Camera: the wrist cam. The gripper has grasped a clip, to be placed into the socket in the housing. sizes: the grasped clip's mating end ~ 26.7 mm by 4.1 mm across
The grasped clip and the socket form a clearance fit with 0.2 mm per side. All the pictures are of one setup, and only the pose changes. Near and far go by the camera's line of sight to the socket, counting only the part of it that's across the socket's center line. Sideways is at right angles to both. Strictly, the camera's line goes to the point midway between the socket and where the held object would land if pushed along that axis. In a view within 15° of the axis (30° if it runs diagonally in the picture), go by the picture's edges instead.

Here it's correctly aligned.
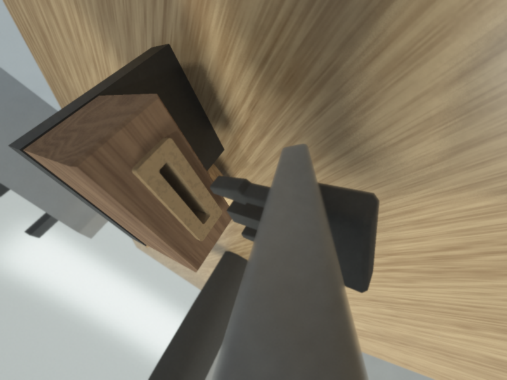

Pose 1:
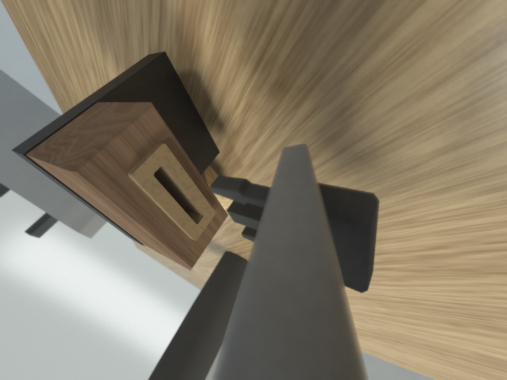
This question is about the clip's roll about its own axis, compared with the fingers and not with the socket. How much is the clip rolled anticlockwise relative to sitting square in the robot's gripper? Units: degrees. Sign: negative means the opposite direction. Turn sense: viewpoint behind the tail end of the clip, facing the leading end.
0
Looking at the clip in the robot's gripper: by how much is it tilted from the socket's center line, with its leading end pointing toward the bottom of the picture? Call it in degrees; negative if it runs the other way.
0
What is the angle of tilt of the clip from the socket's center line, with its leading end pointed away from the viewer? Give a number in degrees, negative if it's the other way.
0
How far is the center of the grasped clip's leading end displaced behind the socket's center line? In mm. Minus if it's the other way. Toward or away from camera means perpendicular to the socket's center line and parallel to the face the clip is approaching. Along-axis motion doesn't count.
-2.2
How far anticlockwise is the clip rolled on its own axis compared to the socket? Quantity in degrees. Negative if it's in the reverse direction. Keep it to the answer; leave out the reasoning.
0

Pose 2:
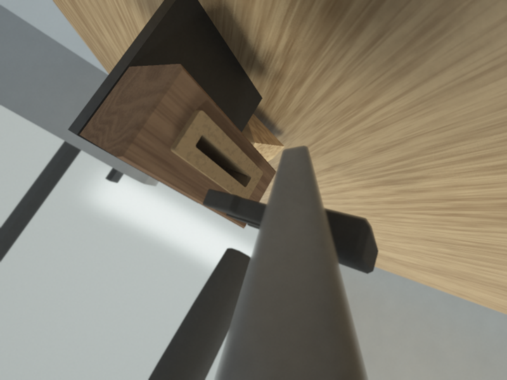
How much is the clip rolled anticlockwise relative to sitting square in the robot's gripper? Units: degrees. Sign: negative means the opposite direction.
+20
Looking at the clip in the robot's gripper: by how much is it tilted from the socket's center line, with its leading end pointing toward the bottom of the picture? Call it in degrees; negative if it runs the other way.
+8
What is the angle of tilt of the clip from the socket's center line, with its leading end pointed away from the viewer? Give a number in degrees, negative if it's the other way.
-6
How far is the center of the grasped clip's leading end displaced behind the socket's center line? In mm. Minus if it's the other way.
-3.4
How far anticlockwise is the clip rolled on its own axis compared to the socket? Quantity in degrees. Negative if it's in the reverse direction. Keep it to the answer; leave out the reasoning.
+4

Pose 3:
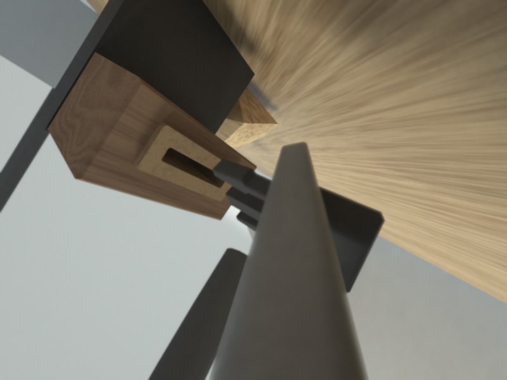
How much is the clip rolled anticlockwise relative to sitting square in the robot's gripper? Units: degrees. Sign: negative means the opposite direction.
0
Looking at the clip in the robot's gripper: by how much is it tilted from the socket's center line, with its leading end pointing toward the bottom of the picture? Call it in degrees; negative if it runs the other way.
+9
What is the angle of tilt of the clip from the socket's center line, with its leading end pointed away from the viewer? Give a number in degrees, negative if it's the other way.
-4
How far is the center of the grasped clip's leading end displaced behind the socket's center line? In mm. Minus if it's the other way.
-2.3
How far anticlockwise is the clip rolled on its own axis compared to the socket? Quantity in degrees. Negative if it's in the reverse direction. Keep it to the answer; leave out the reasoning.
-24

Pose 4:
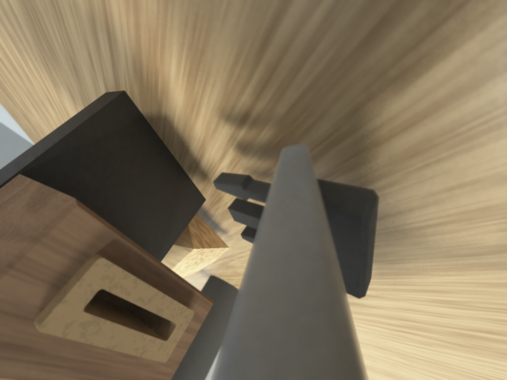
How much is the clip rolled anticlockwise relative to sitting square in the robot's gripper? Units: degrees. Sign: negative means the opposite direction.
-5
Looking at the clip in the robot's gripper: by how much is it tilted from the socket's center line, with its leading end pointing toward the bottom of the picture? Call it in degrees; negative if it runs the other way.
-3
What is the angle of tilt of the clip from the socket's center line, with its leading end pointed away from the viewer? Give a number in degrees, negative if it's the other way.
+1
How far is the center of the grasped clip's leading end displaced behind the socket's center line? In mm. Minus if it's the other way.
+5.7
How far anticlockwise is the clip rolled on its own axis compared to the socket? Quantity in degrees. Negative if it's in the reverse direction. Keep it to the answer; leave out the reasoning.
-5

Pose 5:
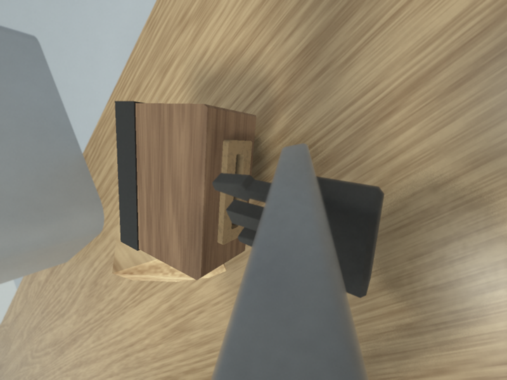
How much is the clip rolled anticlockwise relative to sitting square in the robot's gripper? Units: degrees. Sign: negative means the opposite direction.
-7
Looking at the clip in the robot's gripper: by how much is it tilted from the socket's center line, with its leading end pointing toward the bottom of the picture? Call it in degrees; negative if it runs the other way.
0
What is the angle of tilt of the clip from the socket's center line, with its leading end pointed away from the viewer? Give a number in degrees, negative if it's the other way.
0
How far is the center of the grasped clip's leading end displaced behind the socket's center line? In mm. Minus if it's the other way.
-16.5
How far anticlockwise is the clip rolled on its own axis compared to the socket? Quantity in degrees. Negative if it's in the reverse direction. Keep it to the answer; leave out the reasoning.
+34

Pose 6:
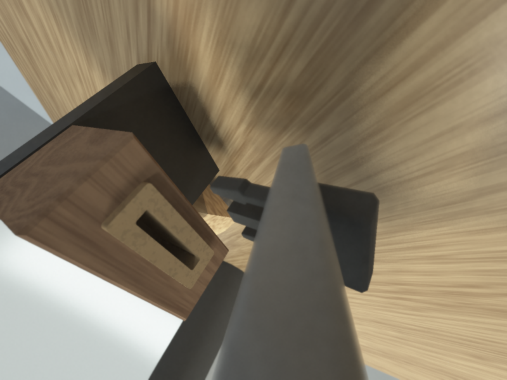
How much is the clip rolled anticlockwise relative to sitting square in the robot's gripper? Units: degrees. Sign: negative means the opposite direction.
0
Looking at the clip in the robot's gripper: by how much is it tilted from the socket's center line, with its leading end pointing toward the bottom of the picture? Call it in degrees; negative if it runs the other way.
0
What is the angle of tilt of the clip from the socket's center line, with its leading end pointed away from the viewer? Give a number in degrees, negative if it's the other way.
0
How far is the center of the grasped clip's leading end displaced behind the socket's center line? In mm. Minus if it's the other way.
+4.1
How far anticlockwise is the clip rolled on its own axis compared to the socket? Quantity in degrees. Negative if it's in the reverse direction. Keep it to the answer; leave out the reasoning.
0

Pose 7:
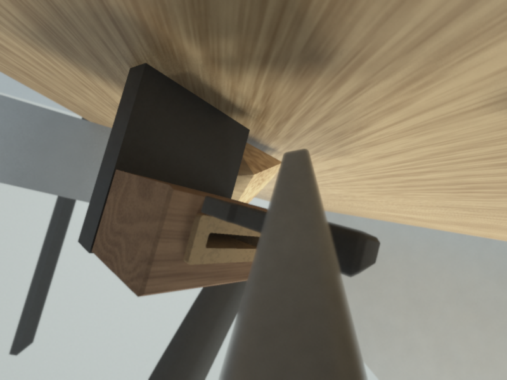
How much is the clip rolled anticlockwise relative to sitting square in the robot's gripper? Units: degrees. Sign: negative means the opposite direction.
+29
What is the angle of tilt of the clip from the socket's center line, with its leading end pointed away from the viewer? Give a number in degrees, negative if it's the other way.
-6
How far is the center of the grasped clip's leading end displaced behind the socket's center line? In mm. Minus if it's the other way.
-13.3
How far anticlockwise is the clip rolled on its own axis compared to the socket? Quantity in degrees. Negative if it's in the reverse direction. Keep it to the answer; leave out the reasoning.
-1
